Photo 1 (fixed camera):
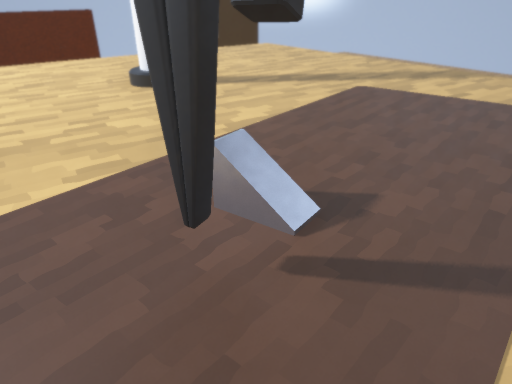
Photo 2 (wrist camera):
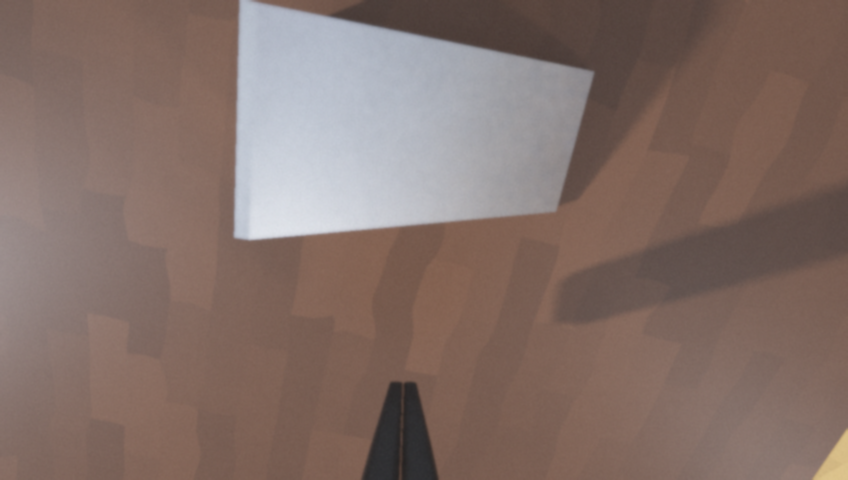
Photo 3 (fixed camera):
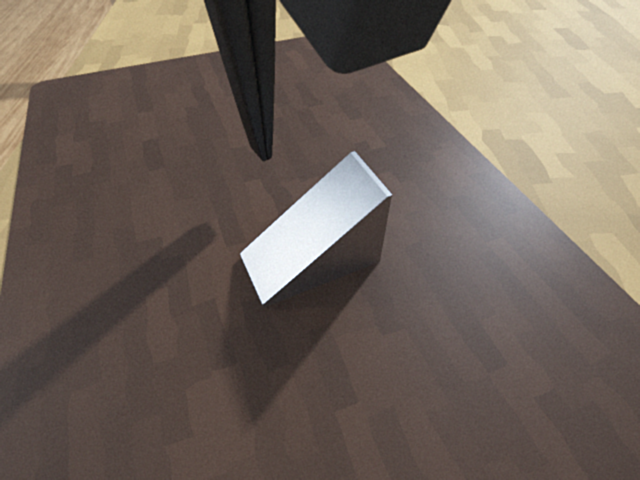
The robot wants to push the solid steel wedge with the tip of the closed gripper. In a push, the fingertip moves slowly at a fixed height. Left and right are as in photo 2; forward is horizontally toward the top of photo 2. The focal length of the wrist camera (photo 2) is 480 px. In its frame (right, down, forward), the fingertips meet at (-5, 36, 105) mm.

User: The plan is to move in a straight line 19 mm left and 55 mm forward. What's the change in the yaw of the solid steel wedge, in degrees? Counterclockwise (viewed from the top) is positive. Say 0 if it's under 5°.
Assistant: -29
